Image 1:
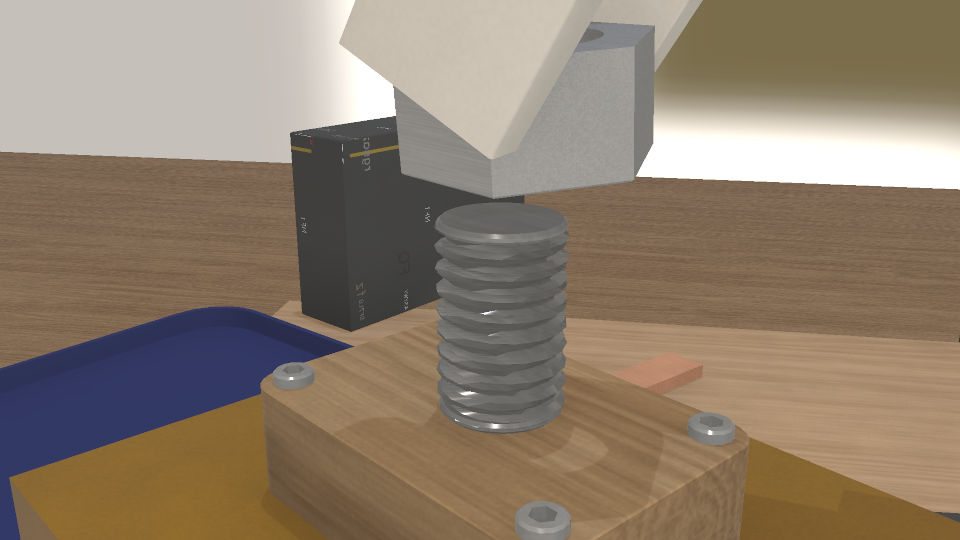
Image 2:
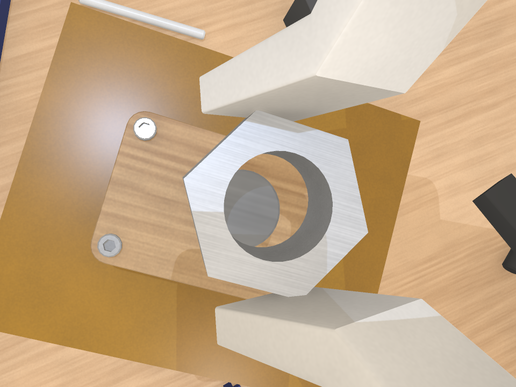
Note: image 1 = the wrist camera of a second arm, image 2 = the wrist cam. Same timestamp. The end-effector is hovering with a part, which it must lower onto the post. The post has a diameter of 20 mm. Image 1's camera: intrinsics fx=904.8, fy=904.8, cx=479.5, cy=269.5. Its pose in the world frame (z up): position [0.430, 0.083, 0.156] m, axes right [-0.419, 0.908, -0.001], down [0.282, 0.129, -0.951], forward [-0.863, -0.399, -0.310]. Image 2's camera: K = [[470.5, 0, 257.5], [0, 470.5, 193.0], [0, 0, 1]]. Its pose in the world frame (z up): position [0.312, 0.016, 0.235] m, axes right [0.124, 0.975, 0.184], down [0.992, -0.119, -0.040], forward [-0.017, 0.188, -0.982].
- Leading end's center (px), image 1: (530, 159)
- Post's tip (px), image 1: (502, 217)
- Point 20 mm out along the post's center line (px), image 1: (503, 77)
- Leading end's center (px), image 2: (262, 200)
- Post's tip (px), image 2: (241, 209)
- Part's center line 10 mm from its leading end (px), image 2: (271, 204)
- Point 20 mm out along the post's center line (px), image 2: (256, 208)
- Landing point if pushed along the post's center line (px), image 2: (256, 201)
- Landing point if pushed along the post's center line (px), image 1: (529, 217)
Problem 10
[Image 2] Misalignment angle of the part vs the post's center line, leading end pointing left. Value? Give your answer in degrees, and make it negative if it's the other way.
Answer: -1
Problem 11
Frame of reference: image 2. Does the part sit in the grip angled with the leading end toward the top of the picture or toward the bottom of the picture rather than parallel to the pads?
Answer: Up
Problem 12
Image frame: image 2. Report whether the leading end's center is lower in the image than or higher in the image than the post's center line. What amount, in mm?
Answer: 1.8 mm higher
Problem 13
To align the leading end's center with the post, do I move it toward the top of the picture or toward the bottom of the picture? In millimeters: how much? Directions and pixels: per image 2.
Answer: 1.8 mm down
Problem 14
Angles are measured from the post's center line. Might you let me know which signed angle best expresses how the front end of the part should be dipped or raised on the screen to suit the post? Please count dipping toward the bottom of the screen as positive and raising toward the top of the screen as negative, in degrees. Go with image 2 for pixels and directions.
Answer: +5°
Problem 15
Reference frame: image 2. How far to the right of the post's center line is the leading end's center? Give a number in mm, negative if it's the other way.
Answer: +3.6
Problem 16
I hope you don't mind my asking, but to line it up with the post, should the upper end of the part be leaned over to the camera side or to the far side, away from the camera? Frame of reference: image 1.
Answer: Far side
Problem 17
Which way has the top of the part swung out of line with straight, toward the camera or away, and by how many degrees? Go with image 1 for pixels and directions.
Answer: Toward the camera, 4°
